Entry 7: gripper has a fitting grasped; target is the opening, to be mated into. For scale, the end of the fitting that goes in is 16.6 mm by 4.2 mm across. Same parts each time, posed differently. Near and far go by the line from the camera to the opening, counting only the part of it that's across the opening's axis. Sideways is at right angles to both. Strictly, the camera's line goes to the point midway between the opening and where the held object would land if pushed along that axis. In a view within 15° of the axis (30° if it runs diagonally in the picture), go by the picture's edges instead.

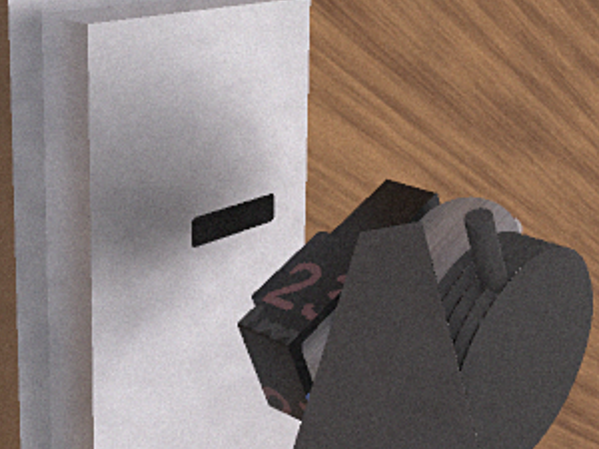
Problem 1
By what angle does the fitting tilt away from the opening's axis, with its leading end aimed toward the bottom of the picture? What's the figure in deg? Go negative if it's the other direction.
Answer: 0

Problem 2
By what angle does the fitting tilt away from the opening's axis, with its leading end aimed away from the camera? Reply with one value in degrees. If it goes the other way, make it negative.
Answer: 0

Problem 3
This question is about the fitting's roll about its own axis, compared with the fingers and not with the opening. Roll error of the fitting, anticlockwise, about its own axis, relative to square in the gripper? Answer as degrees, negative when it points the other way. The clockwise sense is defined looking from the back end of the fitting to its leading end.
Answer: 0
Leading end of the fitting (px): (289, 271)
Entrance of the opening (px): (234, 219)

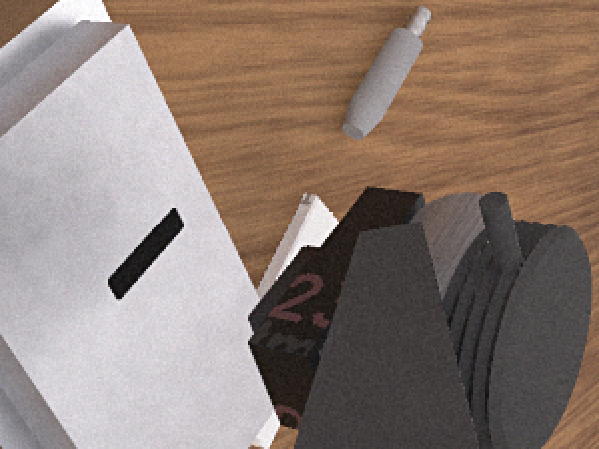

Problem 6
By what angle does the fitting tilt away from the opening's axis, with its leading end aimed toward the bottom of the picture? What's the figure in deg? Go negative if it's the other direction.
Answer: 2

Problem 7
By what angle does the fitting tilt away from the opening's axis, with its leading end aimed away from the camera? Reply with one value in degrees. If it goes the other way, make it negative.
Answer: -1

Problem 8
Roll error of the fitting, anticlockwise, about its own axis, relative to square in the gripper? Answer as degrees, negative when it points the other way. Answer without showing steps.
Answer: 0
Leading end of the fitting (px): (279, 290)
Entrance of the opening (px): (147, 252)

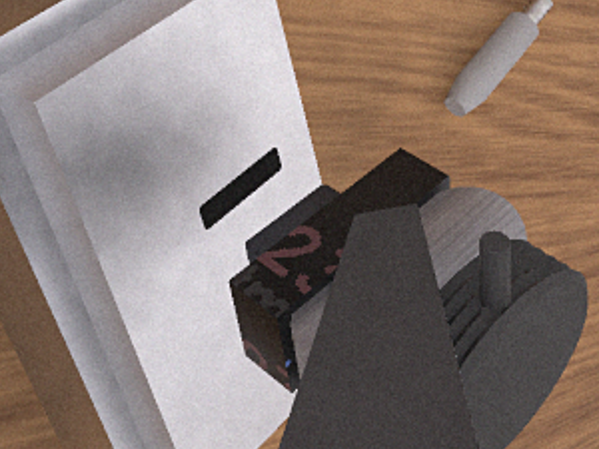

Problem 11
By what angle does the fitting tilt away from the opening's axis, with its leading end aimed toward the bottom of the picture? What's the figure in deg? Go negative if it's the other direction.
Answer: -8

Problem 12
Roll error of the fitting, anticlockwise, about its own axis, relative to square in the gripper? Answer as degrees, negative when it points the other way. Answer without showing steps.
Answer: -1
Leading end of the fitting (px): (286, 221)
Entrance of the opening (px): (241, 187)

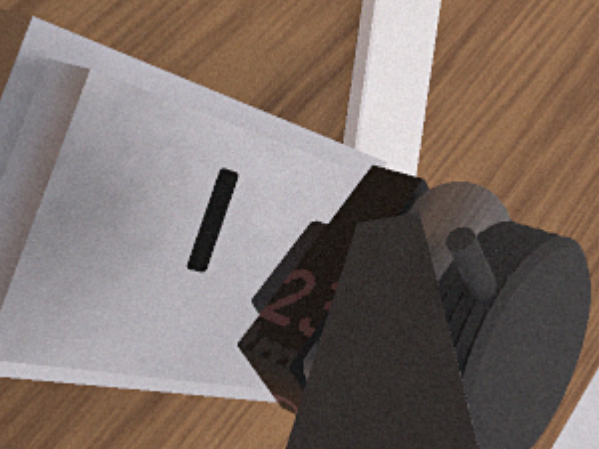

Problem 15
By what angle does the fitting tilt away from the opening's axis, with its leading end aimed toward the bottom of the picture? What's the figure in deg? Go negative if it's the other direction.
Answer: 0

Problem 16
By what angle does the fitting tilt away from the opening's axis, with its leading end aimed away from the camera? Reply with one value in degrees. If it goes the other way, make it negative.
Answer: -1

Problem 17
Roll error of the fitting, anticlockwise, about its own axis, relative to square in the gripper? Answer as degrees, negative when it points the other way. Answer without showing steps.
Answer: 11
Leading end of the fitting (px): (286, 267)
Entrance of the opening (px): (213, 220)

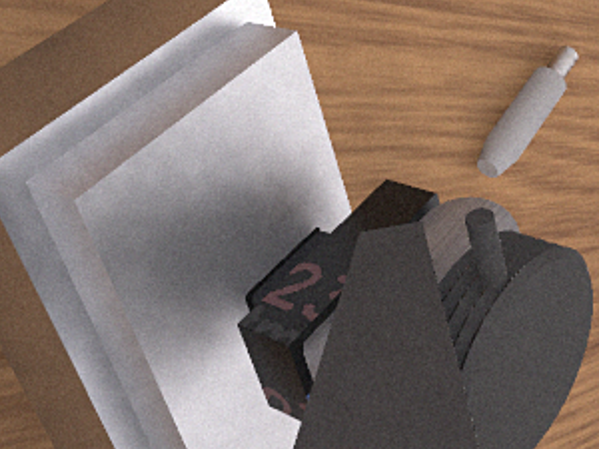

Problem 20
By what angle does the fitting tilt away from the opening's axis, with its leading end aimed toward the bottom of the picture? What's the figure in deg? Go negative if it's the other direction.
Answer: 0

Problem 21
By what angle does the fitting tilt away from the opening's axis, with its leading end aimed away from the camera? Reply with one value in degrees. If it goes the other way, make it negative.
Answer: 0

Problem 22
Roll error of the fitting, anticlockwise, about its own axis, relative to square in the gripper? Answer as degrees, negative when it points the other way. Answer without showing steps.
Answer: 0
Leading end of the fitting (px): (289, 272)
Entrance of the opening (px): (286, 271)

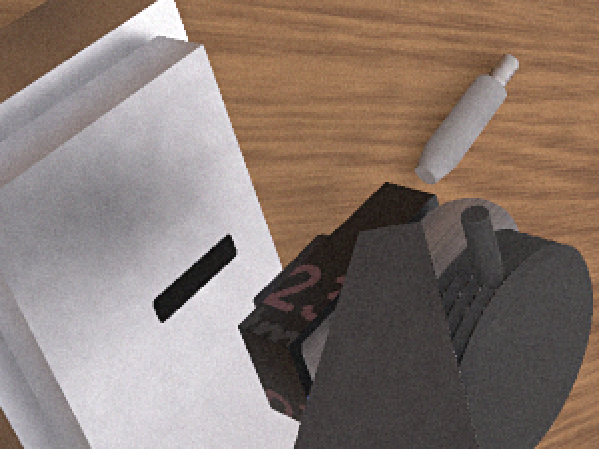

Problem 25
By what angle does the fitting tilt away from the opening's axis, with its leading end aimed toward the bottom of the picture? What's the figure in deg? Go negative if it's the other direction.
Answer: 1

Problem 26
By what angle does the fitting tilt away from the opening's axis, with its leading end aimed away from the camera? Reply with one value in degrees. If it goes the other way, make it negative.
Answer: 1

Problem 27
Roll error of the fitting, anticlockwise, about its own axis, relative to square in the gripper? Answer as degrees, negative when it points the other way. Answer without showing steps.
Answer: 0
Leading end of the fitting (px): (290, 275)
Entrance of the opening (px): (196, 277)

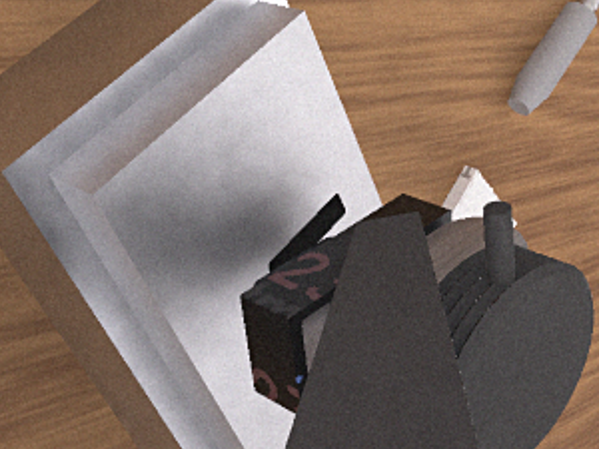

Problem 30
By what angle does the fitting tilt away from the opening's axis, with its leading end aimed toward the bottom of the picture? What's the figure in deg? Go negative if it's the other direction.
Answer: 0

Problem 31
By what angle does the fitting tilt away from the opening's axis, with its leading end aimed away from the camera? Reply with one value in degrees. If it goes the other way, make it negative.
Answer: 0

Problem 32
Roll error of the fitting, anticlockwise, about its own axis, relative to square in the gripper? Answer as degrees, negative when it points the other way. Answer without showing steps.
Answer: -11
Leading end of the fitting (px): (294, 269)
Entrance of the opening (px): (308, 237)
